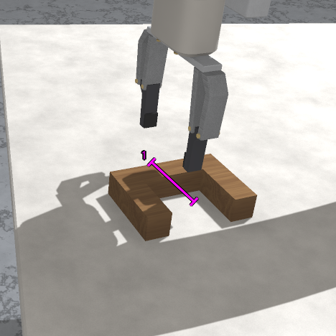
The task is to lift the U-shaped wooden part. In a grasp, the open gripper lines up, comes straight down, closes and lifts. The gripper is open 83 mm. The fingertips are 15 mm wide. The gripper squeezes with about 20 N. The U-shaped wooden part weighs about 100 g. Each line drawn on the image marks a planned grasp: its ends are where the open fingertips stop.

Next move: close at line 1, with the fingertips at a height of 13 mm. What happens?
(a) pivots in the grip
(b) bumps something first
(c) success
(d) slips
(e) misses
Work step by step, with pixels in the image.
Open fingertips: [151, 162] and [194, 201]
Way in: clear.
The fingers overlap it by 14 mm from their tips.
Width at the pads: 25 mm
Once gripped, the pads press on it head-on.
Weight: about 100 g
Center of mass: [176, 189], 22 mm horizontally from the middle of where it's gripped
The pads can hold that.
Answer: c
